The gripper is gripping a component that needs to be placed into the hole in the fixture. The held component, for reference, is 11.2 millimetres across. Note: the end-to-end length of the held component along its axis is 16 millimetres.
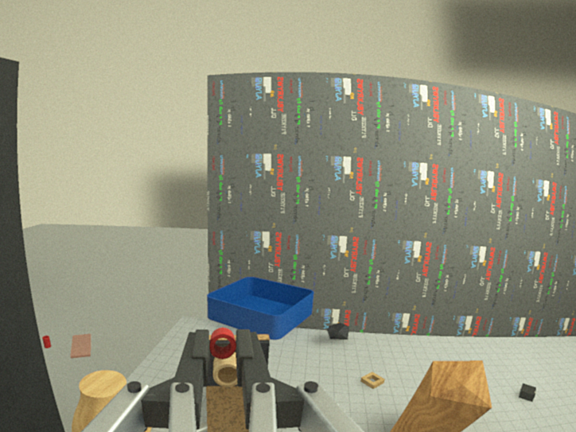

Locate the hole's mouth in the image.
[227, 375]
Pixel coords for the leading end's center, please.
[222, 339]
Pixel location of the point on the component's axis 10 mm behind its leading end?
[222, 343]
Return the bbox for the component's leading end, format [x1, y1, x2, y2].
[210, 327, 234, 351]
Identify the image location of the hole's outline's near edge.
[227, 367]
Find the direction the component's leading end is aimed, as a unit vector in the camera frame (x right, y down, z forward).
[0.00, 0.05, 1.00]
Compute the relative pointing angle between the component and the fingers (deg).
18
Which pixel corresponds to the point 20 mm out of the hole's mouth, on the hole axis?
[228, 395]
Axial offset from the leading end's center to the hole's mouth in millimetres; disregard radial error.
35.6 mm
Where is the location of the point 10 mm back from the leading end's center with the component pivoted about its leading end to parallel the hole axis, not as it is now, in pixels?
[222, 350]
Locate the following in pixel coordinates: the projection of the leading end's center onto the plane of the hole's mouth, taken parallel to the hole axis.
[222, 308]
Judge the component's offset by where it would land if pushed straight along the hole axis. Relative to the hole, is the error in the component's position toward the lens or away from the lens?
Toward the lens
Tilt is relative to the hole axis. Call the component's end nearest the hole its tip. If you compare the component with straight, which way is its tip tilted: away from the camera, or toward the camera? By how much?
Away from the camera, 18 degrees
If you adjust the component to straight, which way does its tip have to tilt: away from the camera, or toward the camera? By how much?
Toward the camera, 18 degrees
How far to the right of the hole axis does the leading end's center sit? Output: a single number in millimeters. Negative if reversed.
-2.4
